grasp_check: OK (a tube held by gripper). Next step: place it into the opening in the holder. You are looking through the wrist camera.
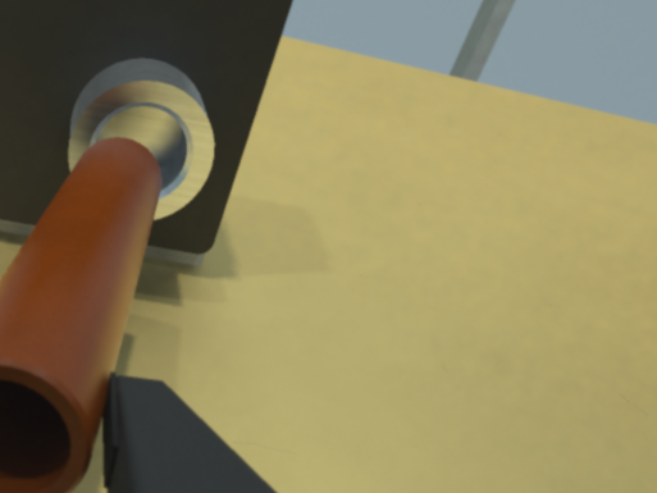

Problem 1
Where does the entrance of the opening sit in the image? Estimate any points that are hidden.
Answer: (140, 154)
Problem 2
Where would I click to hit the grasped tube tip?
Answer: (117, 182)
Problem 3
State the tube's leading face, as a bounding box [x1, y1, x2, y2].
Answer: [73, 137, 161, 225]
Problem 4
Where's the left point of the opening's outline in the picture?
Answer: (94, 160)
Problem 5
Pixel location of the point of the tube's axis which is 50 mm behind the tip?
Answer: (91, 240)
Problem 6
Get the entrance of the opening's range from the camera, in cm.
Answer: 25.5 cm
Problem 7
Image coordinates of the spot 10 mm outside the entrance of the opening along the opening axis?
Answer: (142, 167)
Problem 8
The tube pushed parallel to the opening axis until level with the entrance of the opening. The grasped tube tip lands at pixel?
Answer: (115, 154)
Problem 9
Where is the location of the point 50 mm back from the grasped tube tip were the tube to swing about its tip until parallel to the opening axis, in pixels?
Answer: (121, 266)
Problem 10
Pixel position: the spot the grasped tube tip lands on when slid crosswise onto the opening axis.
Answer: (143, 182)
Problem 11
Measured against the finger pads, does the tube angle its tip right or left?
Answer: Right
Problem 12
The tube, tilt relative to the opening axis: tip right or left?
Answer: Right
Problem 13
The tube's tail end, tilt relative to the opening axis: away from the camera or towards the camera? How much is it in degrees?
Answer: Towards, 8°
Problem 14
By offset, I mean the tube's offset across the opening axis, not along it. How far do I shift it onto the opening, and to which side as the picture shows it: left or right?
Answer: 7.2 mm to the right
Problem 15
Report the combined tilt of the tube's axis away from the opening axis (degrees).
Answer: 11°
